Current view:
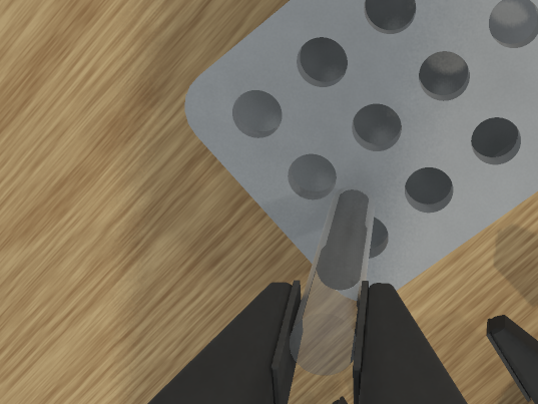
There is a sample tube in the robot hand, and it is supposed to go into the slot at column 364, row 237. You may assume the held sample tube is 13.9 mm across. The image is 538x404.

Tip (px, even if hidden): (353, 205)
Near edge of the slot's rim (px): (367, 215)
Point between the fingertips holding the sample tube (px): (332, 306)
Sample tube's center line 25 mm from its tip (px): (346, 235)
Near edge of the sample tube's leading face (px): (355, 187)
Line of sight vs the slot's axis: 26 degrees
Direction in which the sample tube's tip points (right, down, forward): [0.03, -0.21, 0.98]
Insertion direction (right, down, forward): [0.03, -0.27, 0.96]
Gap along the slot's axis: 7.1 mm
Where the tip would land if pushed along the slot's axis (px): (354, 197)
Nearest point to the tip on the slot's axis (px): (363, 246)
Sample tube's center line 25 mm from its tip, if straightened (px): (346, 240)

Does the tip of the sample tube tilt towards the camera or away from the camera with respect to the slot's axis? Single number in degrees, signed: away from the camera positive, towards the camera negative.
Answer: 4

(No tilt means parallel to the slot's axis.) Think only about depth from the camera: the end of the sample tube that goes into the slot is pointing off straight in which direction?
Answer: Away from the camera

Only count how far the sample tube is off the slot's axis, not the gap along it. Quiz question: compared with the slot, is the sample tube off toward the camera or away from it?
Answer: Toward it

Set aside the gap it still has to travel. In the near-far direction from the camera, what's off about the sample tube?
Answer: It's too near the camera.

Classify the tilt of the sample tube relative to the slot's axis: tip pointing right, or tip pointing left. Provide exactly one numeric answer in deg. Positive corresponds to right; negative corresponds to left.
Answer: 1

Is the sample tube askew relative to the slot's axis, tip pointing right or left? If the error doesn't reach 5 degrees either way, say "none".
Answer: none
